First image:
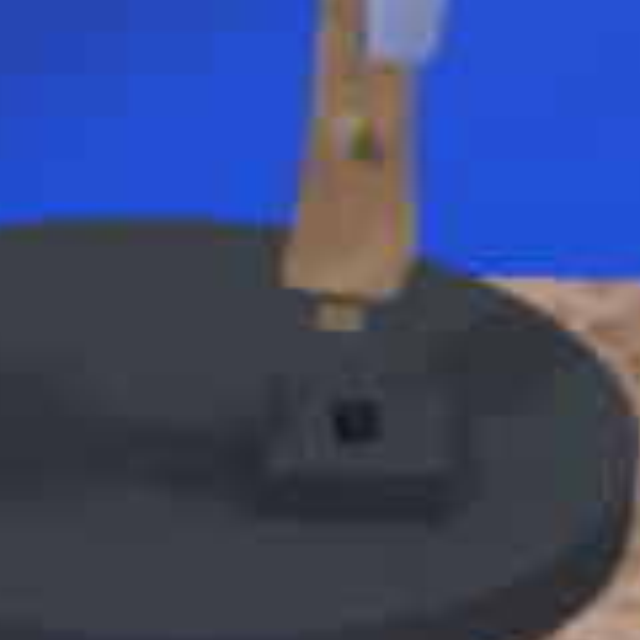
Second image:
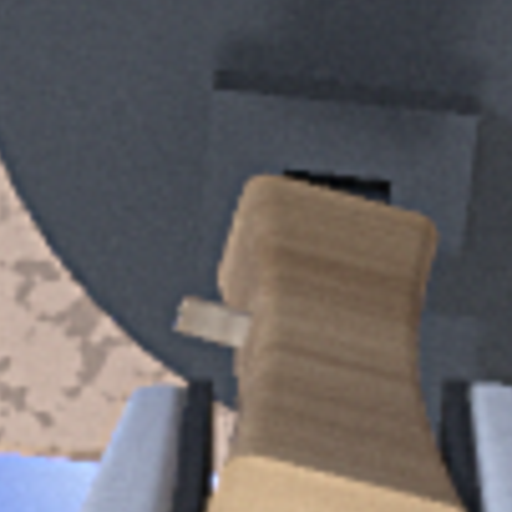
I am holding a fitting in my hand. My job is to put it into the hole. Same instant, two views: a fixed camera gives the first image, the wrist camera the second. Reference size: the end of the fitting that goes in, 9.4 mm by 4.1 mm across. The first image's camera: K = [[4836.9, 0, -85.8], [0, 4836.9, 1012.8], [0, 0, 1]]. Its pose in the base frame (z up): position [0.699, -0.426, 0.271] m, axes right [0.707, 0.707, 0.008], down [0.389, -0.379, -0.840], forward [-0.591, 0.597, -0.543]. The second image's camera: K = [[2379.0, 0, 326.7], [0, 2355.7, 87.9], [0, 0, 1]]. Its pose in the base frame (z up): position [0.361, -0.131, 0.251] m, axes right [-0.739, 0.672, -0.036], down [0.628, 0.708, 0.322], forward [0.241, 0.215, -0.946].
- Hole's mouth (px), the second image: (335, 198)
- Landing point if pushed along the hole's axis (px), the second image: (332, 179)

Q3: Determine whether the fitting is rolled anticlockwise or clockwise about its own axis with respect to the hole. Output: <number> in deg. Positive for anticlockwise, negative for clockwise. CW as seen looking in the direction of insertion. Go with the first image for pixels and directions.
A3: -11

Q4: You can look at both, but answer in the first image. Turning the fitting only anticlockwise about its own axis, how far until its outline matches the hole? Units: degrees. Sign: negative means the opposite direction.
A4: 11
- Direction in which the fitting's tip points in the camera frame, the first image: [-0.03, 0.86, 0.51]
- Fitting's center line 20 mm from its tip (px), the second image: (327, 335)
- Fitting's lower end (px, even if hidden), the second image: (327, 230)

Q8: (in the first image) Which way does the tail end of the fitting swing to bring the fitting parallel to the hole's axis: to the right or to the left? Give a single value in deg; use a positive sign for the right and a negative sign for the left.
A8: -1
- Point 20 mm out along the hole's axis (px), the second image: (327, 287)

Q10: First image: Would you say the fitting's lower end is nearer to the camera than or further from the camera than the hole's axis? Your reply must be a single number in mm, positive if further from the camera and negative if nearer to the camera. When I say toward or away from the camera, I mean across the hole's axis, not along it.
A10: -0.5

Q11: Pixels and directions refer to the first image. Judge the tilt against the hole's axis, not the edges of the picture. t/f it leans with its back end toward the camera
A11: false
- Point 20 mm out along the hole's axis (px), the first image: (367, 239)
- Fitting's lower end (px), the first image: (345, 314)
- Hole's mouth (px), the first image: (356, 421)
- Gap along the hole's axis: 12.1 mm
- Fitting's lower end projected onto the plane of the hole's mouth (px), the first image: (338, 423)

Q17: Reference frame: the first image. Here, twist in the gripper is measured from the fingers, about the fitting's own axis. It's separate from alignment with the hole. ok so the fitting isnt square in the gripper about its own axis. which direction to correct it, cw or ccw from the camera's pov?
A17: ccw

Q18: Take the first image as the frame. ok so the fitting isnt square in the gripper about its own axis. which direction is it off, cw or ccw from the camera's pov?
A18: cw
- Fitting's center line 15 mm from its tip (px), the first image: (357, 172)
